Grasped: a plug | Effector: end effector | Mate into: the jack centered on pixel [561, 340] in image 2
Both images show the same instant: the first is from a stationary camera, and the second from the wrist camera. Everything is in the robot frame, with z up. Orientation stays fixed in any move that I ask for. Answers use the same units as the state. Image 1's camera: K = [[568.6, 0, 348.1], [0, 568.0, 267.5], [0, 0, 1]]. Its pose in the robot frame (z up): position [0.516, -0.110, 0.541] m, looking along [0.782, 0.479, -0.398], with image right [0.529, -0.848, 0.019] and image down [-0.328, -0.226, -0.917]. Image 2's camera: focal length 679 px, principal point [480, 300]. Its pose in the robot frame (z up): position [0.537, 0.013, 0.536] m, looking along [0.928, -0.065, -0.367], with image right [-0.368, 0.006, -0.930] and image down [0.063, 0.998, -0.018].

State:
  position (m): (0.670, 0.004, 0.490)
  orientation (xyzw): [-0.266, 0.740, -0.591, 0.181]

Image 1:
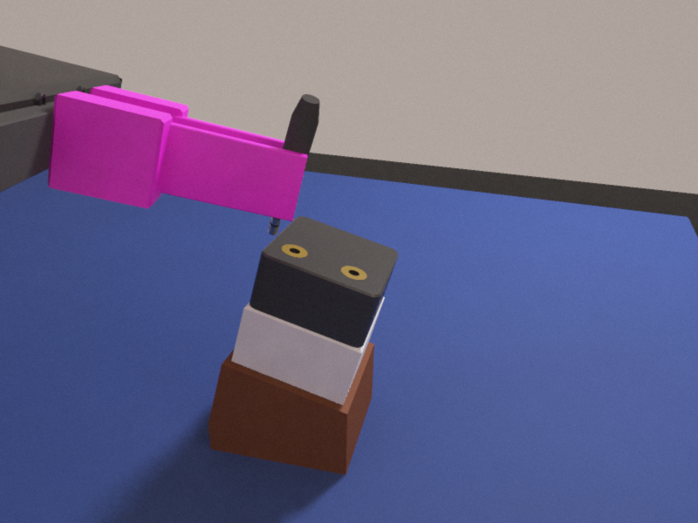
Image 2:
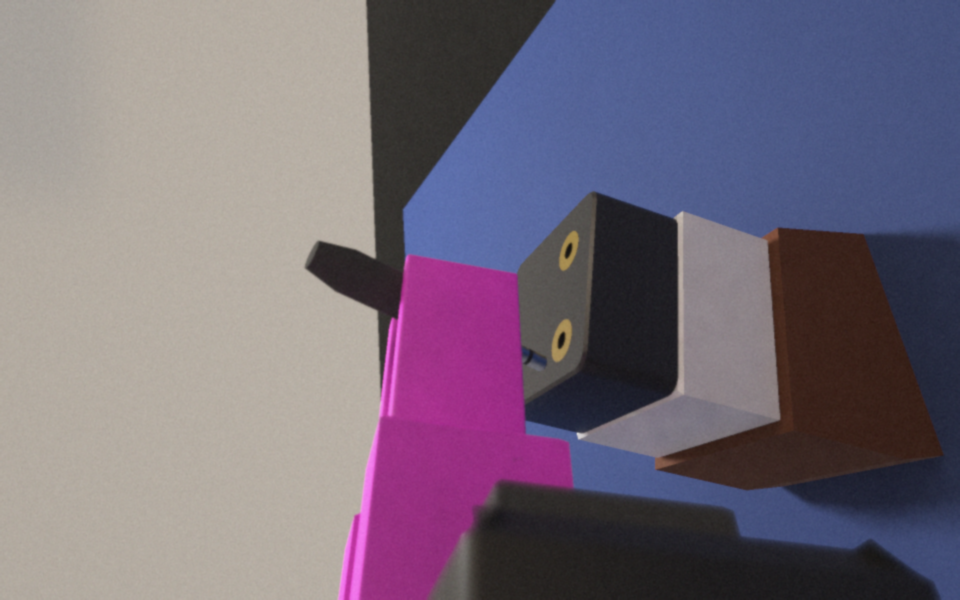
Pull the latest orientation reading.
[-0.266, 0.740, -0.591, 0.181]
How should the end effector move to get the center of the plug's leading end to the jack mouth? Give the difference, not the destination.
(0.007, -0.005, -0.008)
